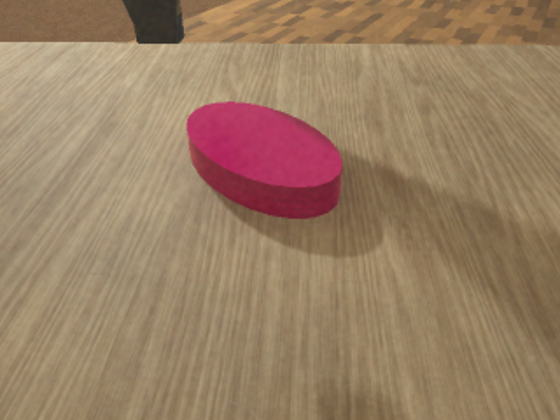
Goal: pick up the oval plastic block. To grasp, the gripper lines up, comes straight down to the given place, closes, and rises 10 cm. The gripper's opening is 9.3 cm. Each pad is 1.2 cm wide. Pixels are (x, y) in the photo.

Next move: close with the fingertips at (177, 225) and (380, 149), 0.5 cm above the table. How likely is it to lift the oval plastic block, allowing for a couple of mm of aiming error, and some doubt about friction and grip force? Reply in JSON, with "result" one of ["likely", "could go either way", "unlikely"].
{"result": "likely"}
